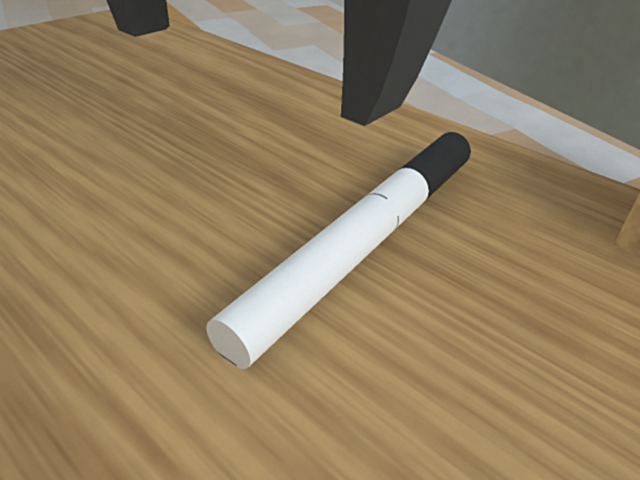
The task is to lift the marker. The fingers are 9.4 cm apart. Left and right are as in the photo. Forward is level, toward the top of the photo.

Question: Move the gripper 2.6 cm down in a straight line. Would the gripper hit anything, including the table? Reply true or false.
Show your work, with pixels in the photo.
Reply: Path of the gripper's tip: (240, 66) to (245, 141)
Height above the table: 5.7 cm to 3.0 cm
Nothing is in the way.
Answer: false
